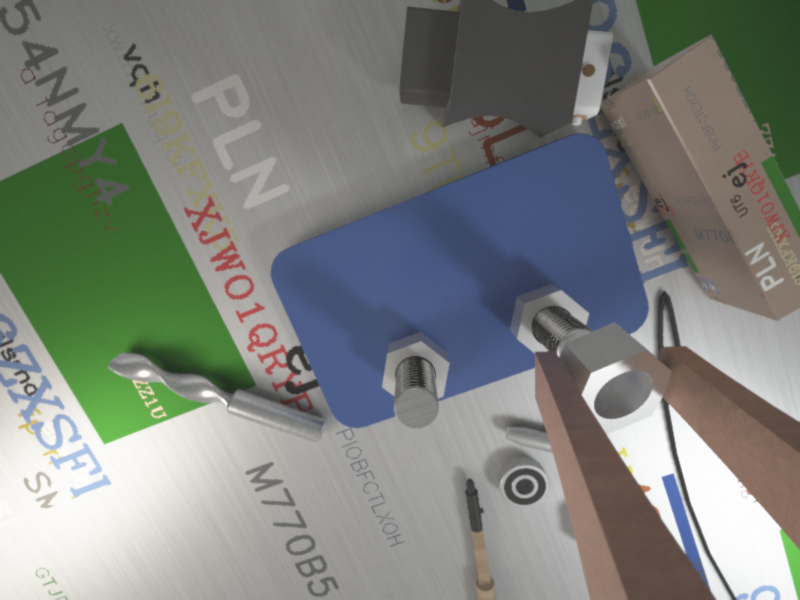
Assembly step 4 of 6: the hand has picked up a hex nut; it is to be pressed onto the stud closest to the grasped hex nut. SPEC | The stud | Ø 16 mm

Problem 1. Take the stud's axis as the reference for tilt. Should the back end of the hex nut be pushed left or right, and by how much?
Left, 12°
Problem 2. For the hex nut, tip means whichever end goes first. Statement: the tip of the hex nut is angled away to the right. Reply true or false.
false
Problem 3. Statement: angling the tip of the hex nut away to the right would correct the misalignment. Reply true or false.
true
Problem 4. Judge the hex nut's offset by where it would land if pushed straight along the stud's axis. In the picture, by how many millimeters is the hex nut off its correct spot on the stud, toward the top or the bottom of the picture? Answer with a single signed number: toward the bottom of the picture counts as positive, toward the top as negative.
-2 mm
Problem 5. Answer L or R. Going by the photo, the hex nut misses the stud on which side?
L
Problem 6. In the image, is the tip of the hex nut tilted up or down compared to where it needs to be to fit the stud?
up
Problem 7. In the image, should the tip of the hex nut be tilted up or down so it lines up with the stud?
down
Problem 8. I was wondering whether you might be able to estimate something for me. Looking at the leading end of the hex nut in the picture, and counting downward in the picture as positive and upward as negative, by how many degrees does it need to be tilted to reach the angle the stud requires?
+17°
